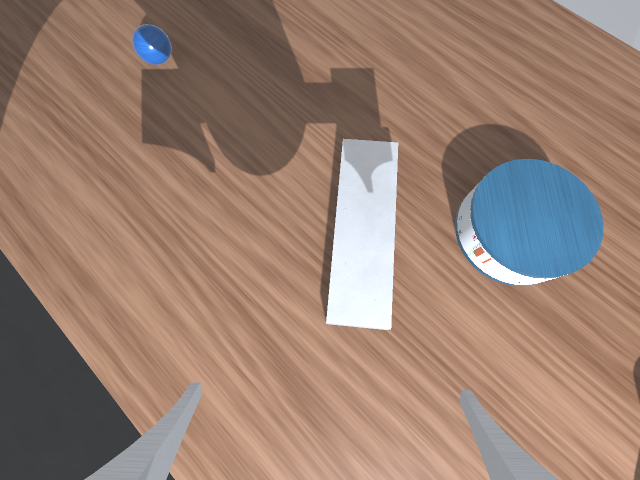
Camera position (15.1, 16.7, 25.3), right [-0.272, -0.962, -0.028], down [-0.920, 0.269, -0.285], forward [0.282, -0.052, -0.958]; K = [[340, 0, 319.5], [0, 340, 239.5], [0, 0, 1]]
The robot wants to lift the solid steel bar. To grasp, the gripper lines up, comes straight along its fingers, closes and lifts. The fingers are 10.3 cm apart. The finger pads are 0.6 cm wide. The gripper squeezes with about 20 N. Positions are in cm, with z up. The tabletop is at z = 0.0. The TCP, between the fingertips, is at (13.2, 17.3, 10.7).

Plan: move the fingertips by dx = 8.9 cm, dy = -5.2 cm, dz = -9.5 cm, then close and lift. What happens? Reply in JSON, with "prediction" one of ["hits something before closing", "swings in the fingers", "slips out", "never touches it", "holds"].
{"prediction": "holds"}

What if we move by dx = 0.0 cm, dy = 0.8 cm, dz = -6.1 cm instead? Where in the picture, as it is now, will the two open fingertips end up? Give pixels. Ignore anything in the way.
(226, 377) and (407, 382)

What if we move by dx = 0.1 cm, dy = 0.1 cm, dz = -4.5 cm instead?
(230, 374) and (425, 379)
